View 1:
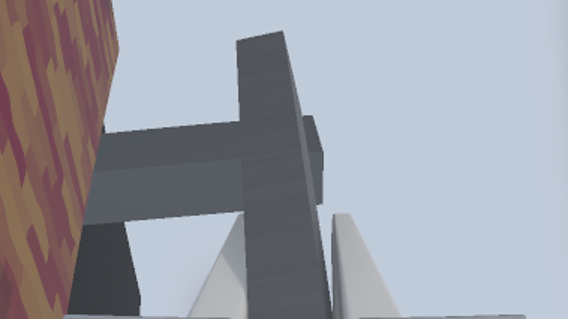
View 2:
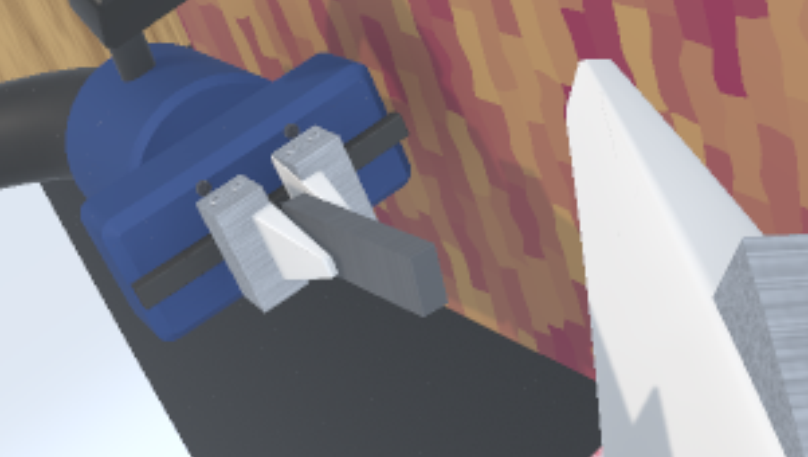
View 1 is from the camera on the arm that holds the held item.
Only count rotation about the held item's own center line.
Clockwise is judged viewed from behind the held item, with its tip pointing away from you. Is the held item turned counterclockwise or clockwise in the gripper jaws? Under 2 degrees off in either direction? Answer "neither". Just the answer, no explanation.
Counterclockwise

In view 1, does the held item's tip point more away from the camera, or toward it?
Away

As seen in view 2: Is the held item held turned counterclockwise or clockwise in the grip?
Clockwise

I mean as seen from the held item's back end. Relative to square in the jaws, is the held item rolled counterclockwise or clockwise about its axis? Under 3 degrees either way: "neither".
Counterclockwise
